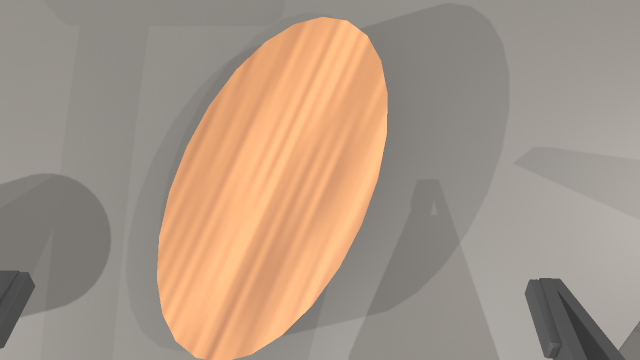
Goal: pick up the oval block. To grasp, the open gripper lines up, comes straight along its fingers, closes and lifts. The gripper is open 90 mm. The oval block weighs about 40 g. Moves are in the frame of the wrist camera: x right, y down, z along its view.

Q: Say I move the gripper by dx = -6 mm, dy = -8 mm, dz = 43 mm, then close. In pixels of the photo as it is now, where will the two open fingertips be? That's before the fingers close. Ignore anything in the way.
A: [91, 219] and [440, 223]

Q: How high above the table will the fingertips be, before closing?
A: 16 mm

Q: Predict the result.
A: It's held firmly, and lifts cleanly.

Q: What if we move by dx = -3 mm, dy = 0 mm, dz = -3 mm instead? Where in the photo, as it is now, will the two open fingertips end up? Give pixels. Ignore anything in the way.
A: [10, 280] and [516, 288]

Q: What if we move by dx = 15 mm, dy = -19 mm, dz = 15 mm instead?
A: [139, 175] and [571, 179]
